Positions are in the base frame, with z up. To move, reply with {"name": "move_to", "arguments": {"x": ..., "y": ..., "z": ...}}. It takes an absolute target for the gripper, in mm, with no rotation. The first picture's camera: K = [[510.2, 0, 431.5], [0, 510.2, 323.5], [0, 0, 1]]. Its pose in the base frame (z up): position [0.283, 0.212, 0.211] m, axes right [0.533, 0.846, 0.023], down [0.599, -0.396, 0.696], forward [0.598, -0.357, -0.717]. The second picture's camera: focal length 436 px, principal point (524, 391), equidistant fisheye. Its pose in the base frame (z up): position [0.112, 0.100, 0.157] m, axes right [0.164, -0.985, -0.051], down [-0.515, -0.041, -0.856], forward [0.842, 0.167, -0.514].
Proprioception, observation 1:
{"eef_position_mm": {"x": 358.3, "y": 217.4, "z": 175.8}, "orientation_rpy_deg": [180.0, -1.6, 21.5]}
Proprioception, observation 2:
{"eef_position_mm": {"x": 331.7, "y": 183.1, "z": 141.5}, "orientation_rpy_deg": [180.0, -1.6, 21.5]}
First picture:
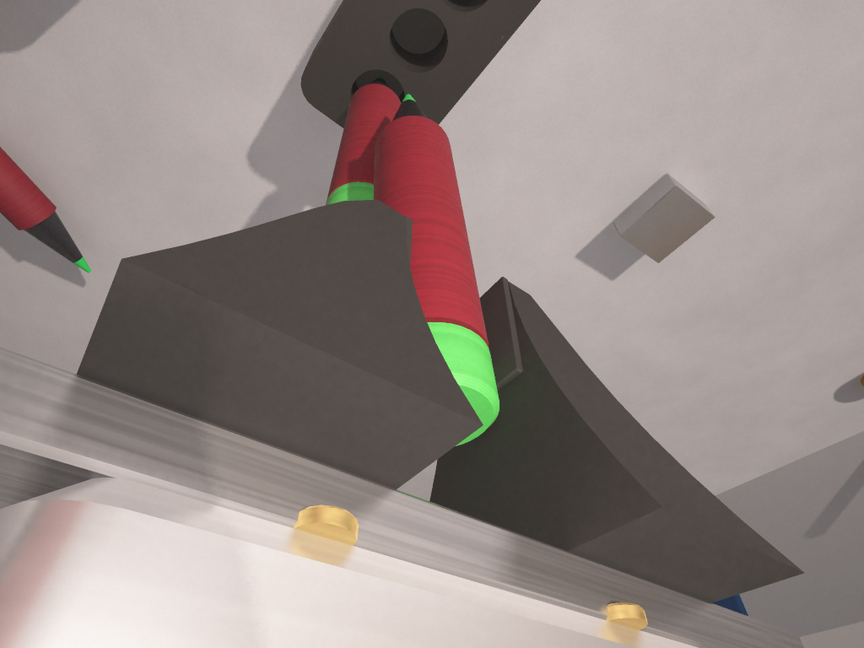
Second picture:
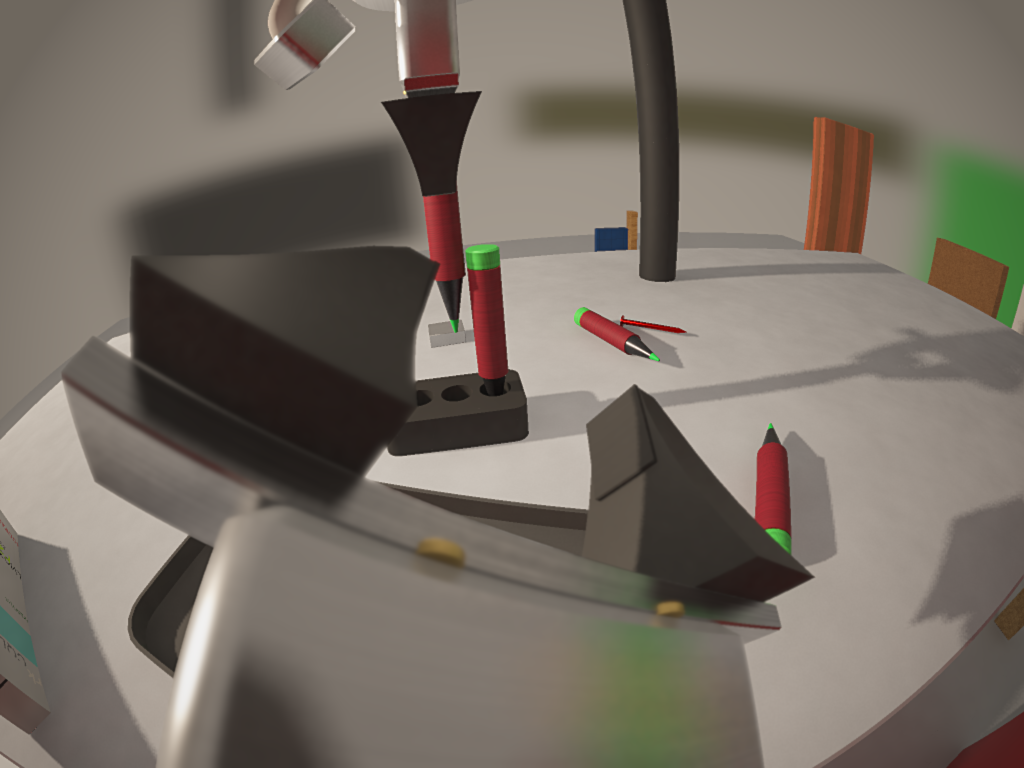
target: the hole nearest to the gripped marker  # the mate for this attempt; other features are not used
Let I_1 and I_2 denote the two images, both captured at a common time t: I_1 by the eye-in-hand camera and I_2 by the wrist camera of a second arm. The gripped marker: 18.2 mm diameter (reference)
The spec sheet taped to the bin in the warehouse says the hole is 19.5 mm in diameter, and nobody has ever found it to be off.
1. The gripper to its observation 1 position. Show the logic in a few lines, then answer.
Now at {"x": 331.7, "y": 183.1, "z": 141.5}
Move by {"x": 26.6, "y": 34.3, "z": 34.3}
x: 331.7 + 26.6 = 358.3
y: 183.1 + 34.3 = 217.4
z: 141.5 + 34.3 = 175.8
So: {"name": "move_to", "arguments": {"x": 358.3, "y": 217.4, "z": 175.8}}
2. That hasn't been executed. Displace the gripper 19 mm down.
{"name": "move_to", "arguments": {"x": 331.7, "y": 183.1, "z": 122.5}}
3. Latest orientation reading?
[180.0, -1.6, 21.5]
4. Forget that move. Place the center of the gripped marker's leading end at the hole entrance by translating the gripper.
{"name": "move_to", "arguments": {"x": 330.4, "y": 187.6, "z": 101.9}}
